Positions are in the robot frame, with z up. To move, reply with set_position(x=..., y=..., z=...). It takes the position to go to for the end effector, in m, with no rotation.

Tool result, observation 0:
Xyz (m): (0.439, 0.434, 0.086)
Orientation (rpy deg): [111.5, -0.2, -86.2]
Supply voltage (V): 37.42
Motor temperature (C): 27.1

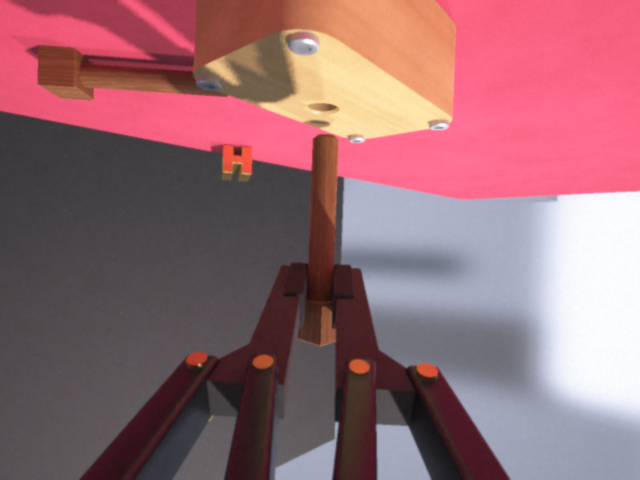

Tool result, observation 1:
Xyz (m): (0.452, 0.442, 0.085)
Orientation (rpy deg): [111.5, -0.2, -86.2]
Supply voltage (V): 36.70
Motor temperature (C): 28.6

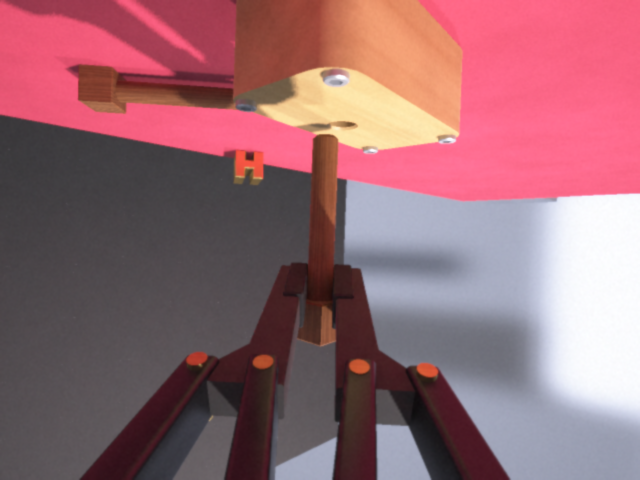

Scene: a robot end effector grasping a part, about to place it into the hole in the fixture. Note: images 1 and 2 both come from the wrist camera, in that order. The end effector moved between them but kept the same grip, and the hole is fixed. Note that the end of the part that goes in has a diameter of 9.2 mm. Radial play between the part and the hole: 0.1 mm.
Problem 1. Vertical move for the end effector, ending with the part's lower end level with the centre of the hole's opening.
set_position(x=0.452, y=0.442, z=0.082)

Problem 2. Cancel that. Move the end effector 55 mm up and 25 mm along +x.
set_position(x=0.477, y=0.442, z=0.140)

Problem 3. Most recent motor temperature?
28.6 C

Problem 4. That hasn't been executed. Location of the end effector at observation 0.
(0.439, 0.434, 0.086)
